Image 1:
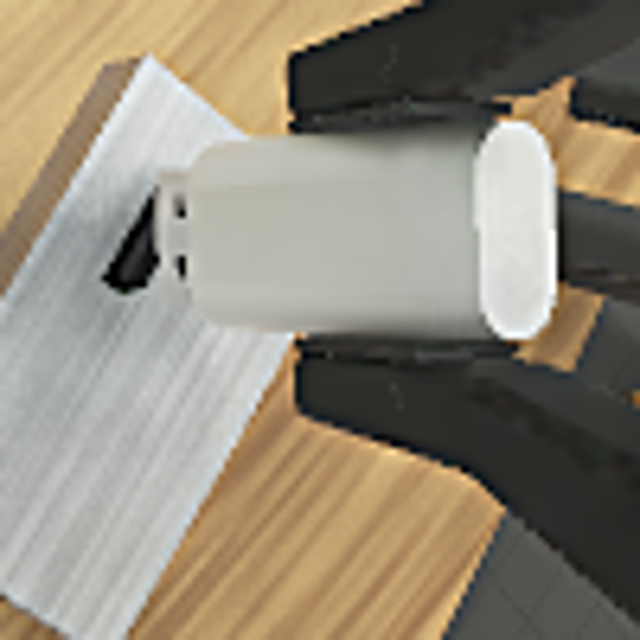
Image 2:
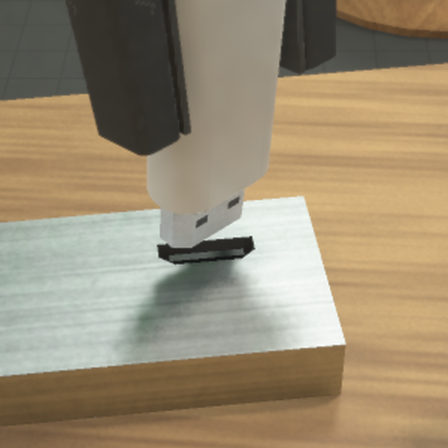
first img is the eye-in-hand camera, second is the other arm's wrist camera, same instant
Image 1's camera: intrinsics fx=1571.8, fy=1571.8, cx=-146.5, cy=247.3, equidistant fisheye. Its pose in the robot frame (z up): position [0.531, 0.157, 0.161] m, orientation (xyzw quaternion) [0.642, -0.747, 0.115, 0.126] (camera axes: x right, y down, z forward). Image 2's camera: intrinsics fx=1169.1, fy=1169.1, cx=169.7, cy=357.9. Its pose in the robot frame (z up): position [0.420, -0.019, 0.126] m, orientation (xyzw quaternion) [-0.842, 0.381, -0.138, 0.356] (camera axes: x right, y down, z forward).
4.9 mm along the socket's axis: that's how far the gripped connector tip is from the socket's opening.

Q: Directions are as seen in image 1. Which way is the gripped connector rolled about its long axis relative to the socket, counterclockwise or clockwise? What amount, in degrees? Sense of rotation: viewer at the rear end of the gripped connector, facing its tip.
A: Counterclockwise, 35.6 degrees
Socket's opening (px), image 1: [149, 237]
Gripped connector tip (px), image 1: [173, 237]
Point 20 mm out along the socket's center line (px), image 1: [252, 233]
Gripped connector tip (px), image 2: [206, 225]
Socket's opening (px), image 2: [206, 250]
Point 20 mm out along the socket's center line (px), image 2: [204, 139]
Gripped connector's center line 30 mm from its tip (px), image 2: [215, 51]
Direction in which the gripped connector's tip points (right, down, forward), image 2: [-0.02, 0.65, 0.76]
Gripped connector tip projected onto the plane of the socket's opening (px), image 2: [206, 251]
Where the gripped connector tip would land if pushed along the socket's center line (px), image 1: [150, 237]
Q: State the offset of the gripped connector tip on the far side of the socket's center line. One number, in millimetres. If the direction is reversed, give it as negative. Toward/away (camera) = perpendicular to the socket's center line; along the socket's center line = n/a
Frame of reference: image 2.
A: -0.1
